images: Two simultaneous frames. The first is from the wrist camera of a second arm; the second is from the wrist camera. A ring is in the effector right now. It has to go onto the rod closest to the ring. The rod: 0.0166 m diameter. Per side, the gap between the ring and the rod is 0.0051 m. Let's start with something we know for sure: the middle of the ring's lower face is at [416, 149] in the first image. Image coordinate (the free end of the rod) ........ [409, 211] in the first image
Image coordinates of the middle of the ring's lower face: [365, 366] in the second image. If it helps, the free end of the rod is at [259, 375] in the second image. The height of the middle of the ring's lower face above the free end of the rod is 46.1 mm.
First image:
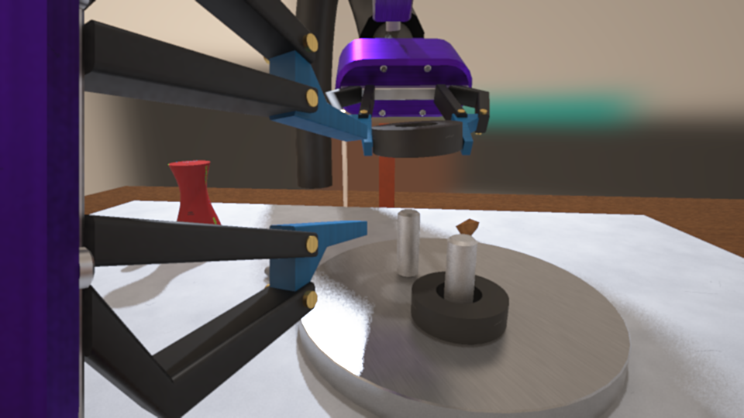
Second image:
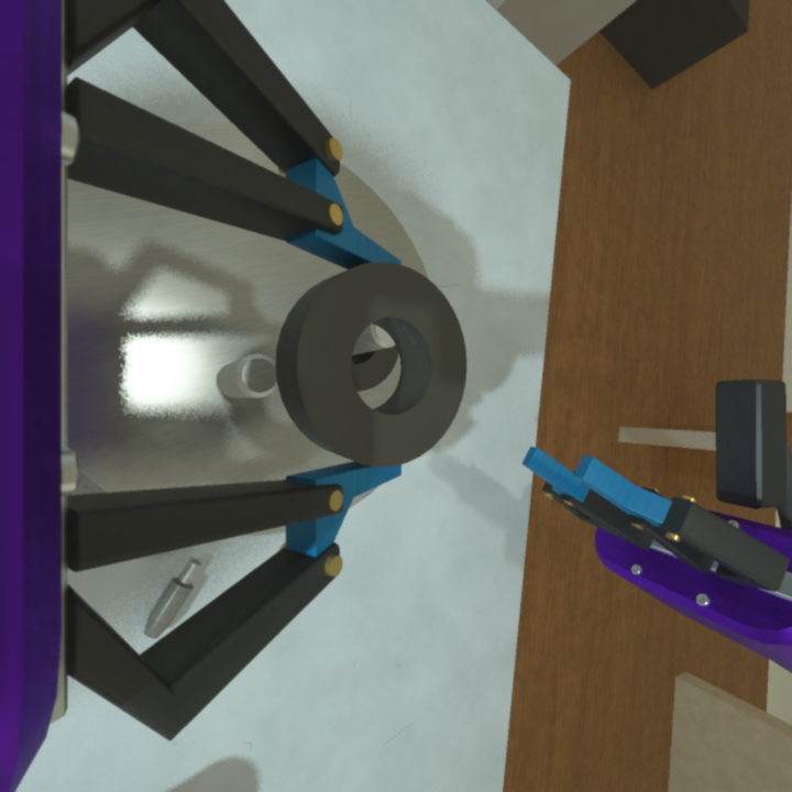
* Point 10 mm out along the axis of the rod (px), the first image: [409, 197]
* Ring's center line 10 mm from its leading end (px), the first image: [416, 133]
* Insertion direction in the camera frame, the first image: [0.01, 0.97, 0.26]
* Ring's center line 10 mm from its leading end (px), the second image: [383, 366]
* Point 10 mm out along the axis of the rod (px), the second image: [266, 374]
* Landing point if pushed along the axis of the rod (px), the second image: [312, 374]
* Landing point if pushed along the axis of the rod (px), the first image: [414, 219]
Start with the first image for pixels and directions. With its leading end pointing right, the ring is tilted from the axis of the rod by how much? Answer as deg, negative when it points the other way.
3.1
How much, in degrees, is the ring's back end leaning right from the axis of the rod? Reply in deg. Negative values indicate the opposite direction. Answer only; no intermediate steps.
-3.1
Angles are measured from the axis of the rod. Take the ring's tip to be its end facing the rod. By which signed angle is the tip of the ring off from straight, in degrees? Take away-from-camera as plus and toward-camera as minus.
+3.5°
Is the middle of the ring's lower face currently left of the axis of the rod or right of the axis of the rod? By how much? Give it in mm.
4.0 mm right
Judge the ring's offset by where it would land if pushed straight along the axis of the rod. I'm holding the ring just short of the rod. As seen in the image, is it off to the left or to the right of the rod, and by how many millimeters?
To the right, 4.0 mm
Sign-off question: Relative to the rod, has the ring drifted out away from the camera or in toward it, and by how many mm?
In toward the camera, 20.0 mm
